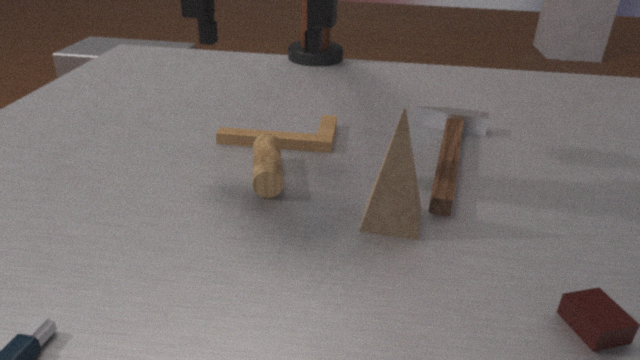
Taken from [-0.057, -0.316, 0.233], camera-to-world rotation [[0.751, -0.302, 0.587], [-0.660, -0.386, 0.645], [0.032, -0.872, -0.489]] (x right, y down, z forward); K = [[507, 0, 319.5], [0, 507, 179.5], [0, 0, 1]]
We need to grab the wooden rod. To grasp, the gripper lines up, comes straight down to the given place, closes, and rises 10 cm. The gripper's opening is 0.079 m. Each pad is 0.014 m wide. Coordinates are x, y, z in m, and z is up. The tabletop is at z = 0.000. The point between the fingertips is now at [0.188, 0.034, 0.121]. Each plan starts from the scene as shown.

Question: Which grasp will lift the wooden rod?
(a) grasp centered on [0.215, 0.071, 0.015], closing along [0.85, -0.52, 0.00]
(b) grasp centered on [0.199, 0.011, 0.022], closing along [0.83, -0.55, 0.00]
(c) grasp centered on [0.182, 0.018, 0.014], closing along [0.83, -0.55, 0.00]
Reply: (c)
